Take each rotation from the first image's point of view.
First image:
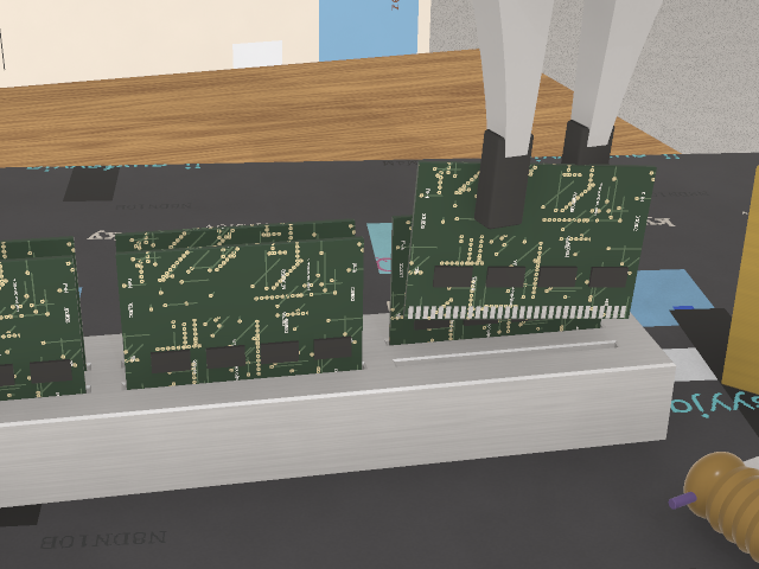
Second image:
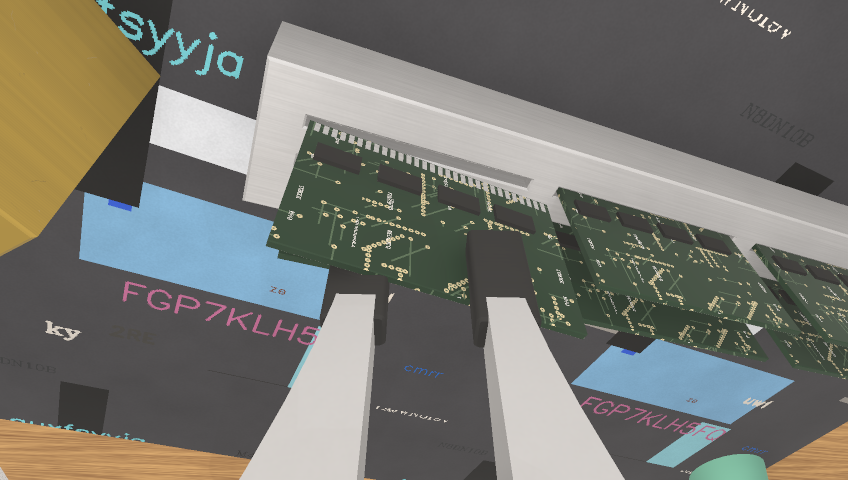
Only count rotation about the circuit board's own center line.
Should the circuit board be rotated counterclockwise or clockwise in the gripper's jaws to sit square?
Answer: Counterclockwise

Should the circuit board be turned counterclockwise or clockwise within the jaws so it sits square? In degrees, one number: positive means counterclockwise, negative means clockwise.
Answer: 21
